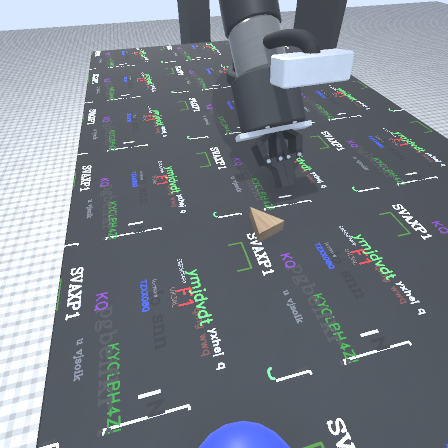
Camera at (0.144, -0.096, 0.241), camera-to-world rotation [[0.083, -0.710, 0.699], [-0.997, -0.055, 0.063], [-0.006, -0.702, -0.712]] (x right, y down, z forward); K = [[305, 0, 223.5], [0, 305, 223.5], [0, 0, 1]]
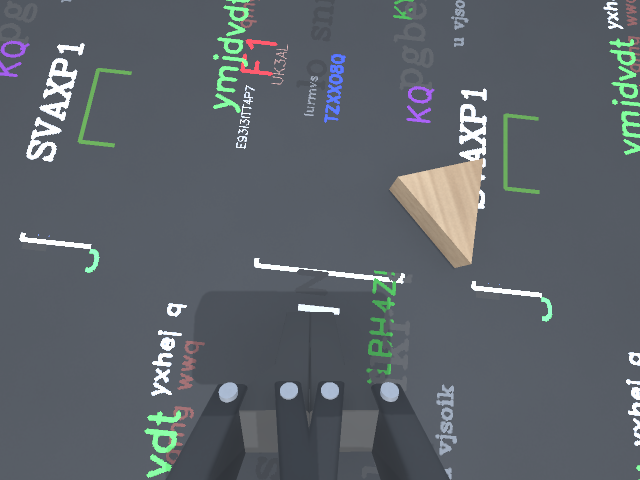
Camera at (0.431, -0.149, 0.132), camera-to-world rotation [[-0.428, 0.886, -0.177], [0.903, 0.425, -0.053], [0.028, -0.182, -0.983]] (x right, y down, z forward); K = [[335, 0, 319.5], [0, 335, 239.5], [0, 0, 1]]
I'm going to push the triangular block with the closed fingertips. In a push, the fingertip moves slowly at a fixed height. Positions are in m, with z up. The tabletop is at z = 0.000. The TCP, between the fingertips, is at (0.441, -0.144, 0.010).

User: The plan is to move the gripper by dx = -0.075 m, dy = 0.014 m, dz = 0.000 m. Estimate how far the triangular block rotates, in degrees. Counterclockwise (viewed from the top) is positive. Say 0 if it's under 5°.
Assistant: -35

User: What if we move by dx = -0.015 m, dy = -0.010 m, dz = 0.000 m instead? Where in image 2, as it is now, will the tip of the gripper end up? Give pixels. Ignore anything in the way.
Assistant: (303, 281)

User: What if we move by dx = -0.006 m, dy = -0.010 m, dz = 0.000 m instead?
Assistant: (292, 304)

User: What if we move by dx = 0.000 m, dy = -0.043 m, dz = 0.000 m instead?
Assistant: (202, 279)
